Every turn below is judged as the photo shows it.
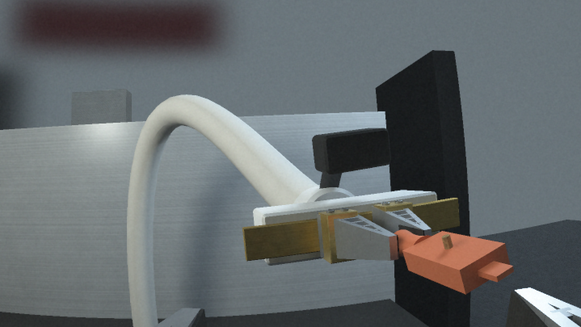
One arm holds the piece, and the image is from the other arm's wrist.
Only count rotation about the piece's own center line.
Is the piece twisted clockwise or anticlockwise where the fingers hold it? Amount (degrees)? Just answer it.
14° anticlockwise

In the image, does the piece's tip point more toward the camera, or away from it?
toward

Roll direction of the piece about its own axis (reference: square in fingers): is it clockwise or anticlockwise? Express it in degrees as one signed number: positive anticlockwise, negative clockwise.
14
